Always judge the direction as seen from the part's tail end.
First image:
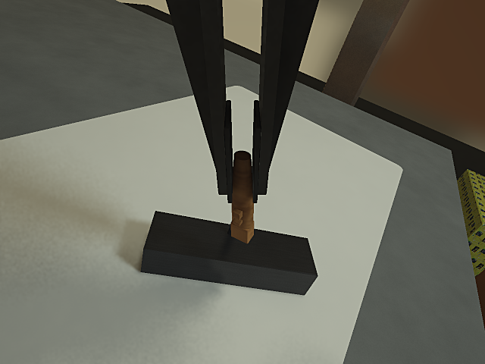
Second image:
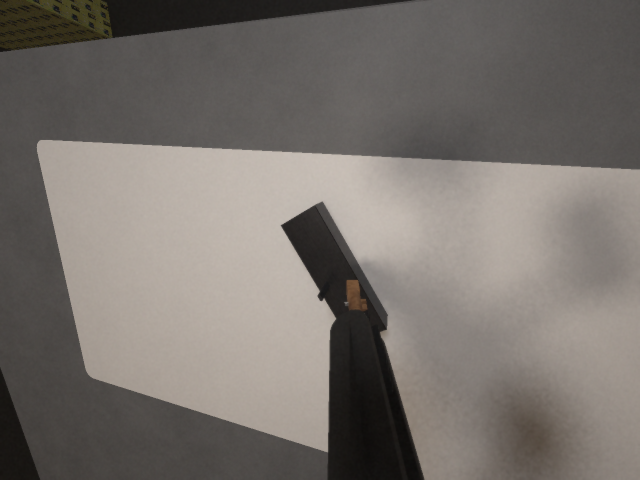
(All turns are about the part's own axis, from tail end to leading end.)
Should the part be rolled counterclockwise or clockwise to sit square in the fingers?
Counterclockwise
